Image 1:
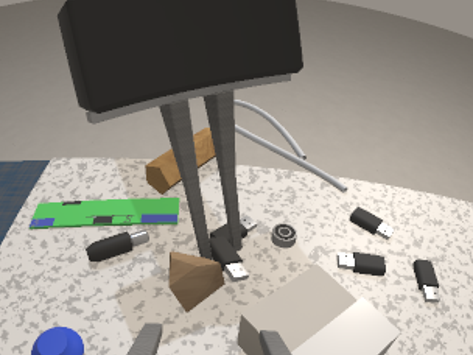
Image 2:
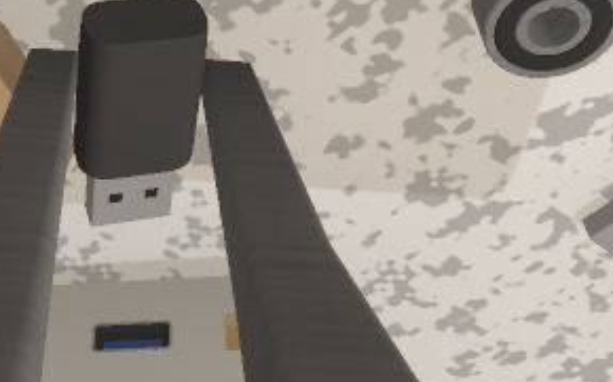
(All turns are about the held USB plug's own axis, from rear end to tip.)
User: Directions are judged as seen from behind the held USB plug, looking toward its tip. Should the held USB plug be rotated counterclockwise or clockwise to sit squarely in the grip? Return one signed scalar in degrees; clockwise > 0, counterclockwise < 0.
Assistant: +15
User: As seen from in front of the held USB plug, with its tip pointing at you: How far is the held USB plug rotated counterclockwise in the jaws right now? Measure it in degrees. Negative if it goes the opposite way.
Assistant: -15
